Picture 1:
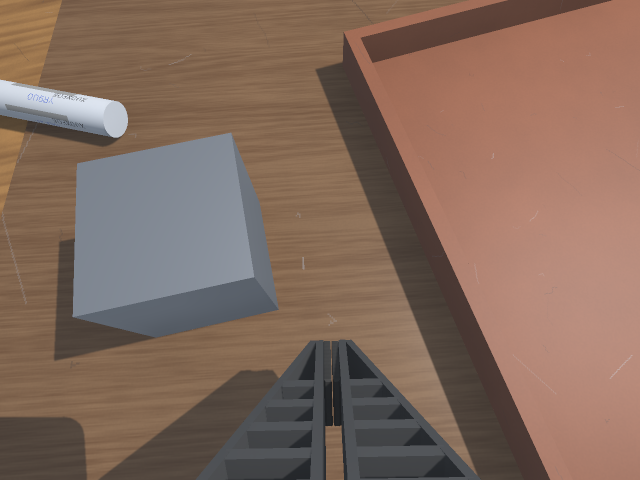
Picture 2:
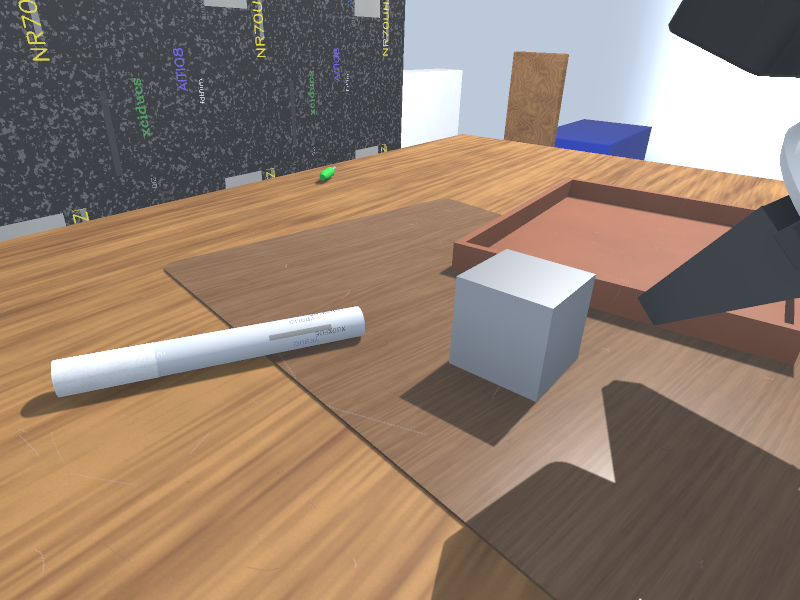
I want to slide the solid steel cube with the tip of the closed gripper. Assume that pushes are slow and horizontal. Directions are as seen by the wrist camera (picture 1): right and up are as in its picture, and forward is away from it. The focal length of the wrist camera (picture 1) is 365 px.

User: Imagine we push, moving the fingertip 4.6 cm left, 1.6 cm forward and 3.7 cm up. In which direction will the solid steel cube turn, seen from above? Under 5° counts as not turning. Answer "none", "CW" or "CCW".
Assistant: CCW
